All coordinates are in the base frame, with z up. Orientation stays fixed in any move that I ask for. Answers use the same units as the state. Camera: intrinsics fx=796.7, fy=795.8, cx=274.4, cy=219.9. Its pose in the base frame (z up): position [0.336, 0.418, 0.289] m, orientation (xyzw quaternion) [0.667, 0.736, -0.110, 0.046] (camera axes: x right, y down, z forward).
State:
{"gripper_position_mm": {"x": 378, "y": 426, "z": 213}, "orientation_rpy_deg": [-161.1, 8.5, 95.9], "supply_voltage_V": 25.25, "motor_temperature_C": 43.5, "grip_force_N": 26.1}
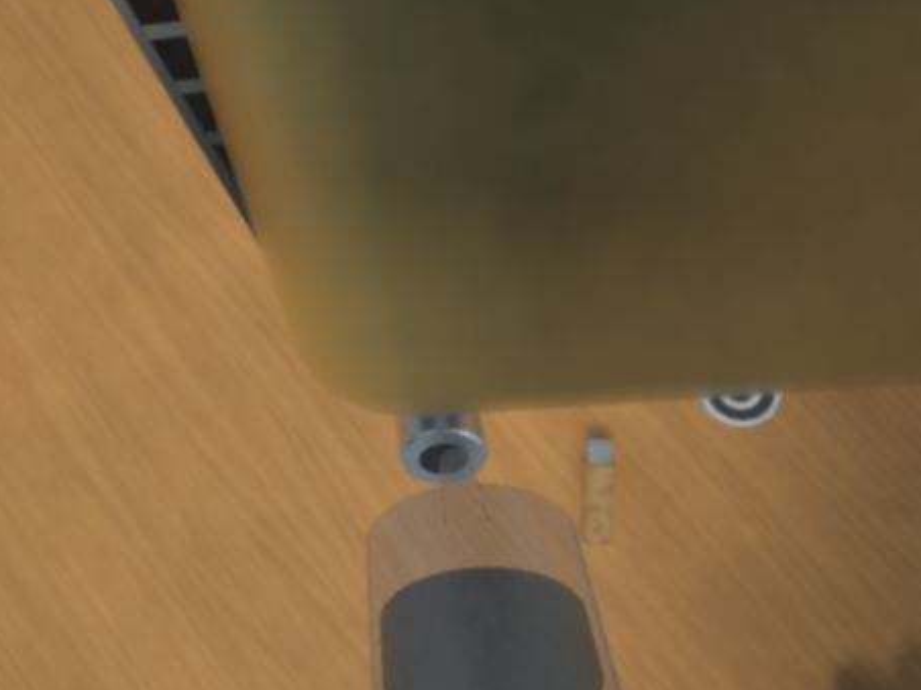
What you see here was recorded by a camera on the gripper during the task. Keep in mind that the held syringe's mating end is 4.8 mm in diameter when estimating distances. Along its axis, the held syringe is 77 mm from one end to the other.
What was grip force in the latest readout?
26.1 N
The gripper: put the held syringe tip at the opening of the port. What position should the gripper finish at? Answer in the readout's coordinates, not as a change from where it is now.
{"x": 378, "y": 425, "z": 213}
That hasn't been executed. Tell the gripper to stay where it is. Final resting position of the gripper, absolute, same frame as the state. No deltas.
{"x": 378, "y": 426, "z": 213}
